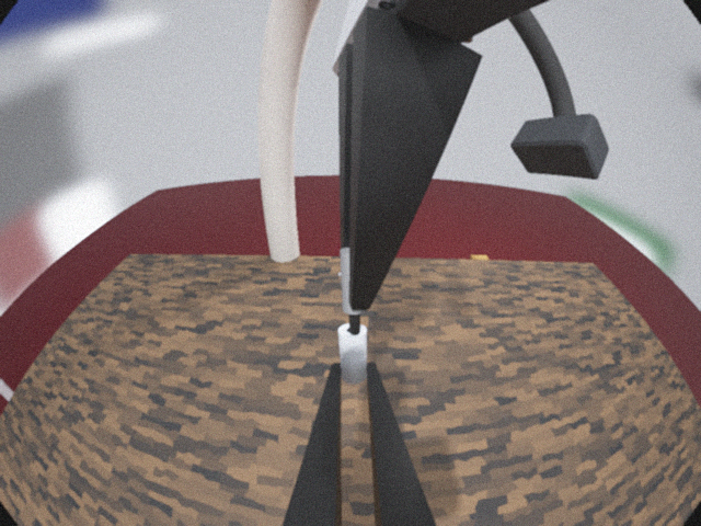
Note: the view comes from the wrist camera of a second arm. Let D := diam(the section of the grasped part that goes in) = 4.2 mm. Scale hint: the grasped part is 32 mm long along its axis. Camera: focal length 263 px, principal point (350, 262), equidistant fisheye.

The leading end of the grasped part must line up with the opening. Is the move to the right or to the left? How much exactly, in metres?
Left, 0.0009 m

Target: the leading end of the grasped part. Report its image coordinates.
(354, 332)

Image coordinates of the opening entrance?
(352, 330)

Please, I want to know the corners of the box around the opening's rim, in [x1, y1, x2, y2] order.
[346, 327, 358, 333]

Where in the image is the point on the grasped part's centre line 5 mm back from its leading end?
(354, 321)

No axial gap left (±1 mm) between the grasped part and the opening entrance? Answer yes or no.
Yes

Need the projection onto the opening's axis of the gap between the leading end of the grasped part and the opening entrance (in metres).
0.0006 m

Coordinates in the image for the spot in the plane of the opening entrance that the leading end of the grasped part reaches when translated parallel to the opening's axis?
(354, 334)
